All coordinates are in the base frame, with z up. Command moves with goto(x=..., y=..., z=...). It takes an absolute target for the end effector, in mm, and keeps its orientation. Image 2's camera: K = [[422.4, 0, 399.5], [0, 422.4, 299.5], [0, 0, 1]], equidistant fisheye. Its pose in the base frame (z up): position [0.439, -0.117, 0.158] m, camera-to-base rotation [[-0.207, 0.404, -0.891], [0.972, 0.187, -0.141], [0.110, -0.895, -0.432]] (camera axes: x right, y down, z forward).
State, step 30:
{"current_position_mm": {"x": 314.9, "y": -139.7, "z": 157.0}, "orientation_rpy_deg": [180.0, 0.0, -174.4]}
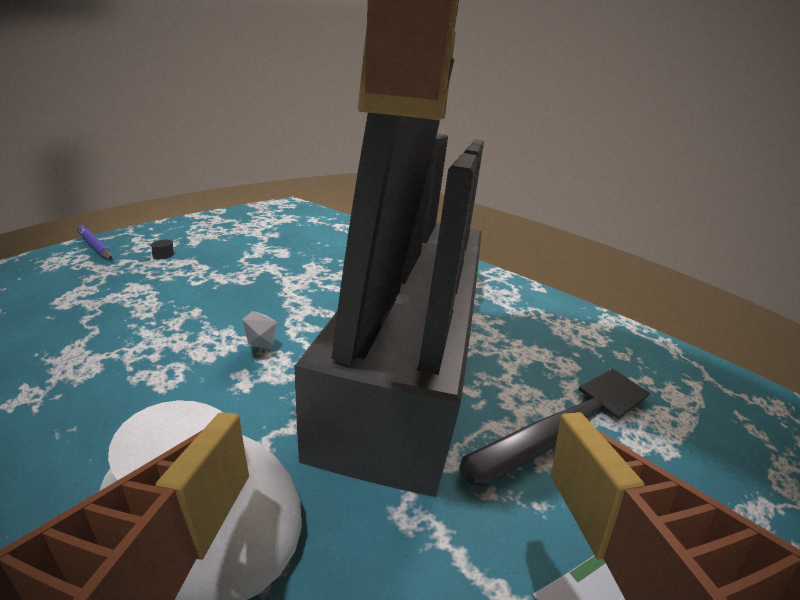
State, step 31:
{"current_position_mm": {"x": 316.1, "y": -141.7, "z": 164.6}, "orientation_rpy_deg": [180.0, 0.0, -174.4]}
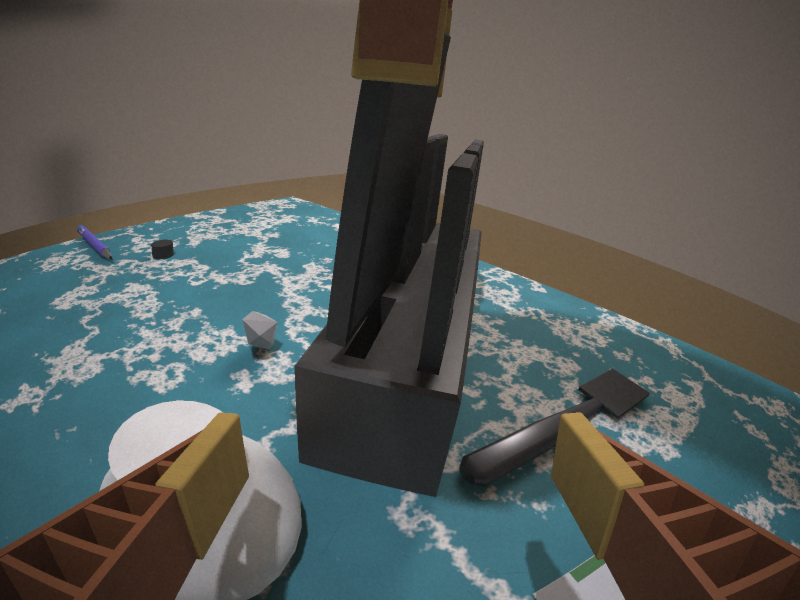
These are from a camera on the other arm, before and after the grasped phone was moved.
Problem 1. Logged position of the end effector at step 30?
{"x": 314.9, "y": -139.7, "z": 157.0}
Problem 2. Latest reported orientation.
[180.0, 0.0, -174.4]
